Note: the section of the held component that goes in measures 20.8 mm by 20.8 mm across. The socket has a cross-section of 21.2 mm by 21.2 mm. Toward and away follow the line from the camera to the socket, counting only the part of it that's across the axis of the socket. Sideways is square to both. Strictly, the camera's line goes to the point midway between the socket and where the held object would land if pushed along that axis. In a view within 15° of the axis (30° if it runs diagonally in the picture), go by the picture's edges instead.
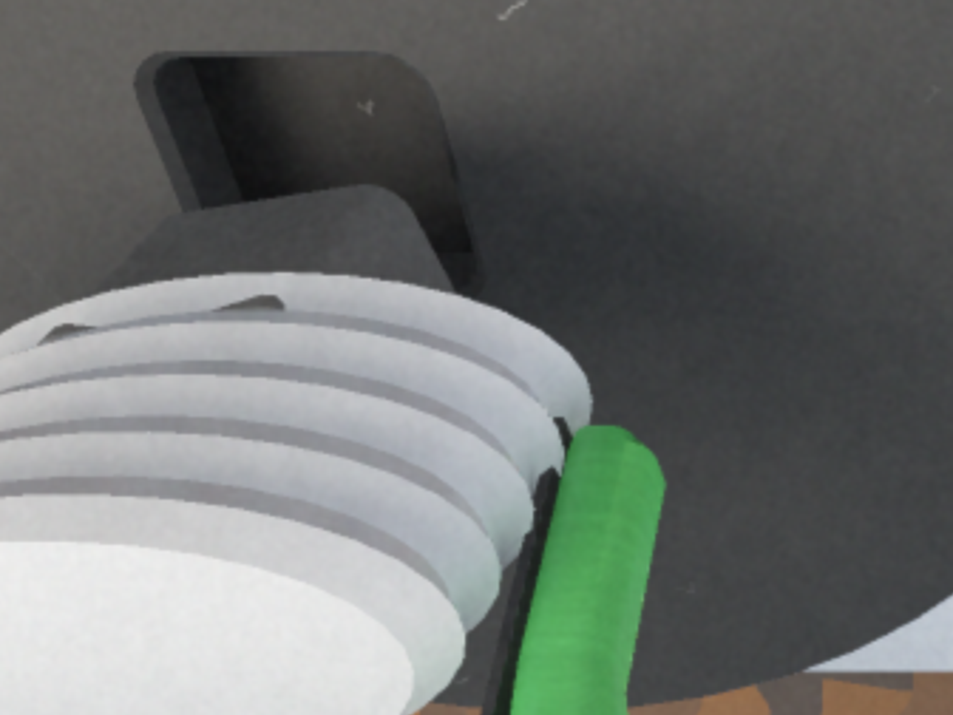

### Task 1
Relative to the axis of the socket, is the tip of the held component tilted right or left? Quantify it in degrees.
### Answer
Right, 3.9°

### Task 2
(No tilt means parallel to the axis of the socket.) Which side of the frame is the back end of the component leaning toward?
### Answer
Left

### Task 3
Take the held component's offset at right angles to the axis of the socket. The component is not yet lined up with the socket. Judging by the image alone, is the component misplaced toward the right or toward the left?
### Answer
Toward the right

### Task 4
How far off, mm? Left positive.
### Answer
-6.3 mm

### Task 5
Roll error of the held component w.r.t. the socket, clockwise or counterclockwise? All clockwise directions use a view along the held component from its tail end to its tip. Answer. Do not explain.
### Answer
Counterclockwise

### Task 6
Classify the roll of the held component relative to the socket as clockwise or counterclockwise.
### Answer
Counterclockwise

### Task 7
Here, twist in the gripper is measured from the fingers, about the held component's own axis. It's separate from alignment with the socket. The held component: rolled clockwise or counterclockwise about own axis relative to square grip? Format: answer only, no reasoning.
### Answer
Counterclockwise

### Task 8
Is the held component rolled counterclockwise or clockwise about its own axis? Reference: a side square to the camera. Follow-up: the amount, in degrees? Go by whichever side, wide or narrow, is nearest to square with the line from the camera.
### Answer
Clockwise, 34.5°
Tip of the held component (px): (341, 311)
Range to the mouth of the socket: 15.1 cm
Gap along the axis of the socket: 1.22 cm
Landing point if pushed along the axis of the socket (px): (393, 228)
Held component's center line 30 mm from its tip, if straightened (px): (173, 580)
